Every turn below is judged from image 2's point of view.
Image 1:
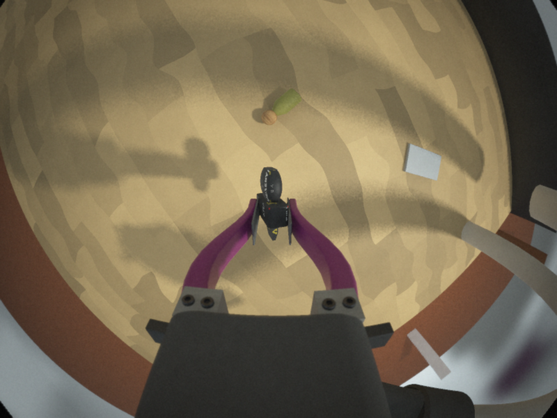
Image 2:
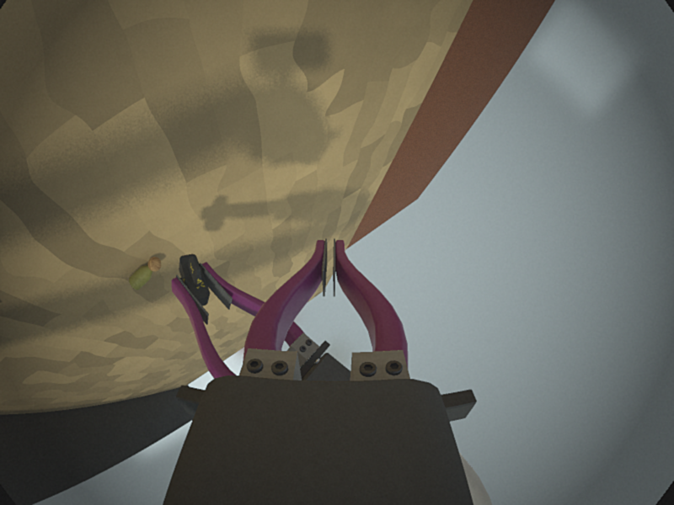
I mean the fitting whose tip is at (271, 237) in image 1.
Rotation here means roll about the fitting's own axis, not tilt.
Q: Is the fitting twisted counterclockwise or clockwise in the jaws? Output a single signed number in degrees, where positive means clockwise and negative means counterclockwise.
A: 17.0
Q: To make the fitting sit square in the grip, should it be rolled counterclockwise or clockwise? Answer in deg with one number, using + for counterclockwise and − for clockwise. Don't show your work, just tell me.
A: 17.0
